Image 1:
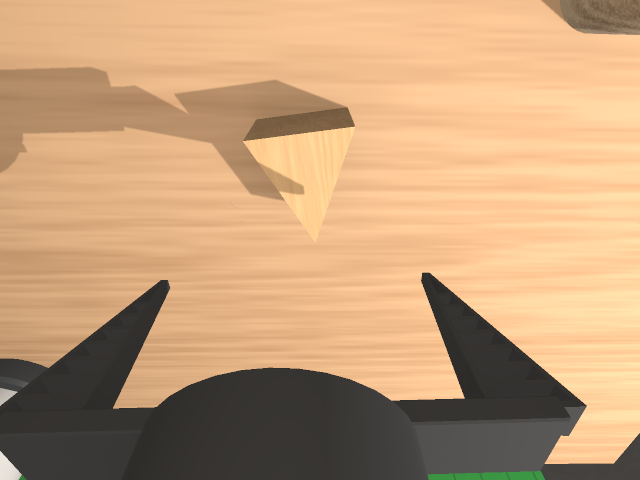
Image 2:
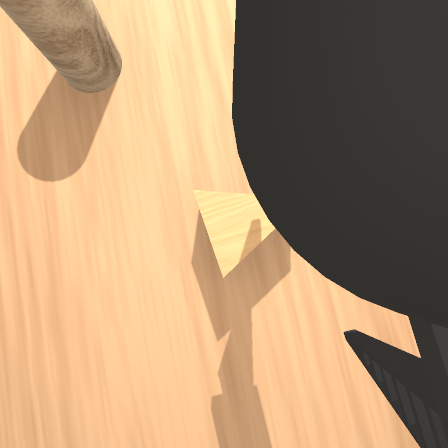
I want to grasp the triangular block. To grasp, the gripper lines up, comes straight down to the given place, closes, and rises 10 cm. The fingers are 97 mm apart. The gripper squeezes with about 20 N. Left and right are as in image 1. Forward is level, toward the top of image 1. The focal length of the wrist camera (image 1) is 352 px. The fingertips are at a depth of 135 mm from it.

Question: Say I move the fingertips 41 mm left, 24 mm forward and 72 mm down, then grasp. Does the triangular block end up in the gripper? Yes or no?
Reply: No

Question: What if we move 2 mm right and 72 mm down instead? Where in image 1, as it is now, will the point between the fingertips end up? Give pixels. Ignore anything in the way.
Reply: (304, 200)

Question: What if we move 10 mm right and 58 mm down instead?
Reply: (318, 211)

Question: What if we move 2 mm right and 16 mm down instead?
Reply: (301, 257)
